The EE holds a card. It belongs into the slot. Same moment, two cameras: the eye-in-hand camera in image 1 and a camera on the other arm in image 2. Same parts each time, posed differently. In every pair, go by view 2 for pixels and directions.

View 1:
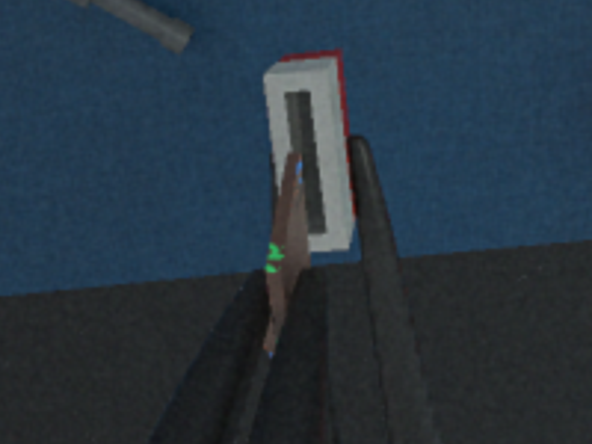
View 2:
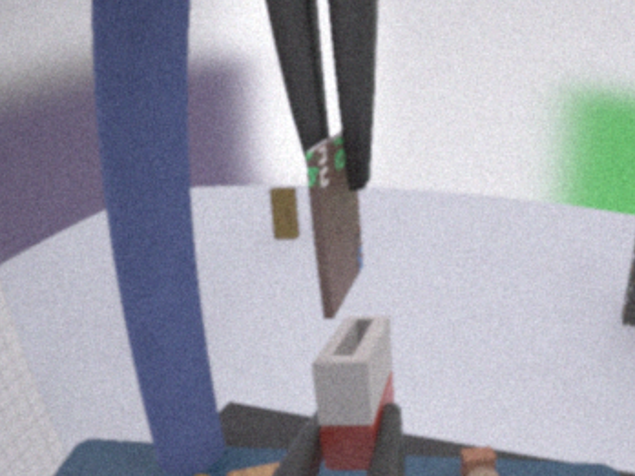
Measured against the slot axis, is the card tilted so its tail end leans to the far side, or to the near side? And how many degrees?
14° to the near side
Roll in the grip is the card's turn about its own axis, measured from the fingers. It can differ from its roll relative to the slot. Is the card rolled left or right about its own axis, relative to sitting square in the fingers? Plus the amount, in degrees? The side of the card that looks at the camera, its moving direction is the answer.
1° left
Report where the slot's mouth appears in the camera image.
(354, 335)
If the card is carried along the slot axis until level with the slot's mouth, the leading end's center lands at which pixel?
(349, 343)

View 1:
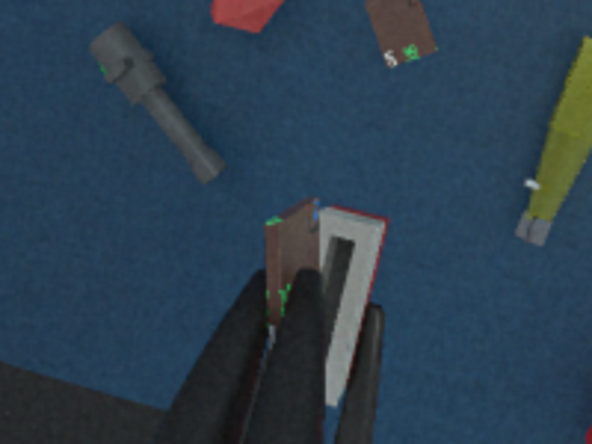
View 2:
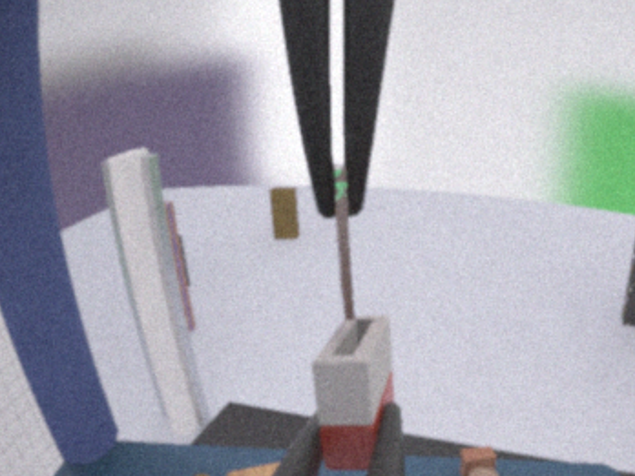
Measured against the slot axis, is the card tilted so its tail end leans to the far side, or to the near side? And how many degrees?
4° to the near side
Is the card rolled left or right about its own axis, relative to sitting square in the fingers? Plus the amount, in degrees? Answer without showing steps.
0°
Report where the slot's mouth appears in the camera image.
(354, 335)
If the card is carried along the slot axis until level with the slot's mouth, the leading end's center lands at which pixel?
(348, 325)

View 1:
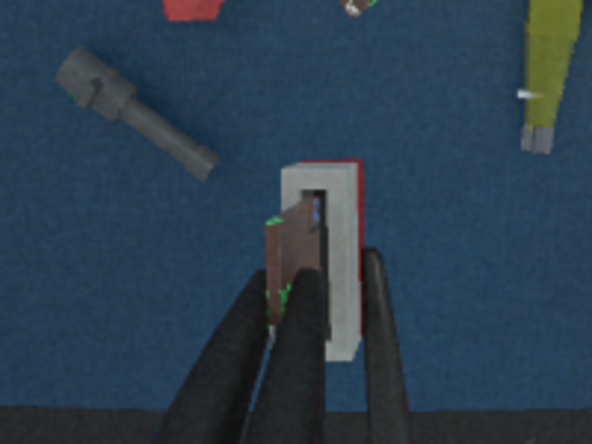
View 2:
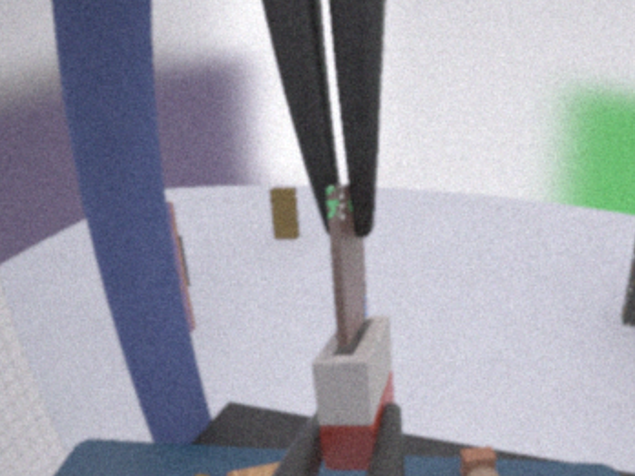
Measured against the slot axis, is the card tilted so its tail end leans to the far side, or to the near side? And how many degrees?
0°
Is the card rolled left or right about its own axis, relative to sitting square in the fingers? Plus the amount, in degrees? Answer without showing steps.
0°
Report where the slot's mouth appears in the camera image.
(354, 335)
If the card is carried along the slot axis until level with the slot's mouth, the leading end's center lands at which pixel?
(354, 335)

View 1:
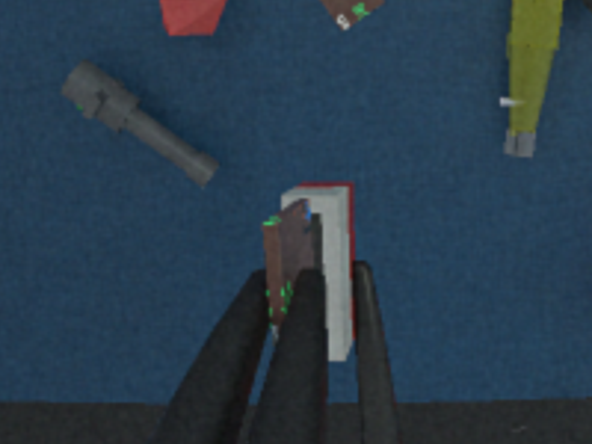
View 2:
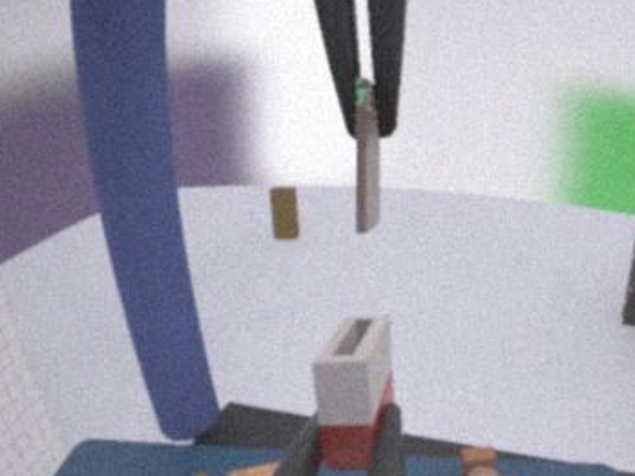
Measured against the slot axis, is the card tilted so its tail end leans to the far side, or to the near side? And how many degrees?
1° to the far side
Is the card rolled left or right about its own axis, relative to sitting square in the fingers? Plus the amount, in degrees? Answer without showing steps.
3° right
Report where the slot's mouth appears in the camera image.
(354, 335)
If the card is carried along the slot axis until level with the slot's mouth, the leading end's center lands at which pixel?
(374, 326)
